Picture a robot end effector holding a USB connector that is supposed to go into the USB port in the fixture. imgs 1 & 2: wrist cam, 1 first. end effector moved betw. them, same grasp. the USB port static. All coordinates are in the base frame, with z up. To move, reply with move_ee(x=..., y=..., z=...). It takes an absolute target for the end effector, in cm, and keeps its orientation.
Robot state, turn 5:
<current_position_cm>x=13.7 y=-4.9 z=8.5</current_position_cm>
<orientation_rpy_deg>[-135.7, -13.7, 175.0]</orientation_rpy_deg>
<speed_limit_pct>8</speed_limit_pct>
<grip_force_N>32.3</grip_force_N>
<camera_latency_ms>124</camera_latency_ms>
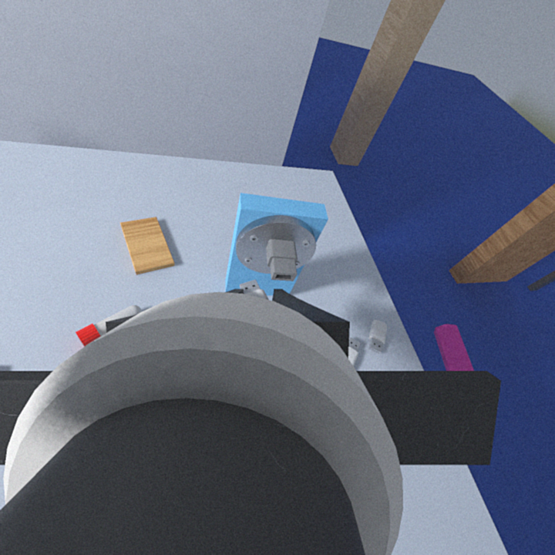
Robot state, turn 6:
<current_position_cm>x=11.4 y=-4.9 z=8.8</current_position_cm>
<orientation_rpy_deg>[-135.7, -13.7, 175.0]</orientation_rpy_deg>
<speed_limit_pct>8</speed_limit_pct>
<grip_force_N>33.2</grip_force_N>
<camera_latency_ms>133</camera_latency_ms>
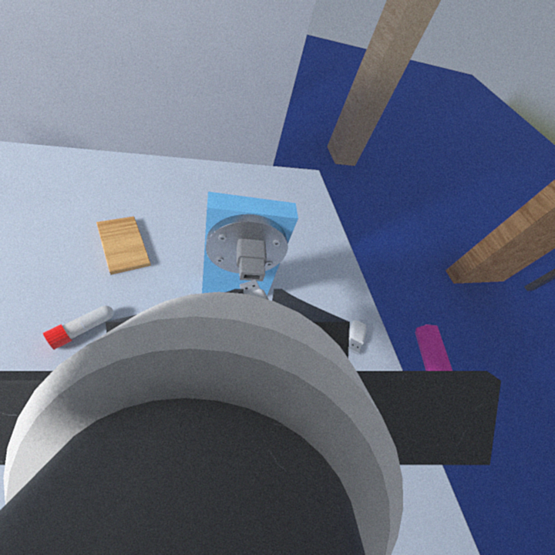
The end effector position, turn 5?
x=13.7 y=-4.9 z=8.5

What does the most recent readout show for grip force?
33.2 N
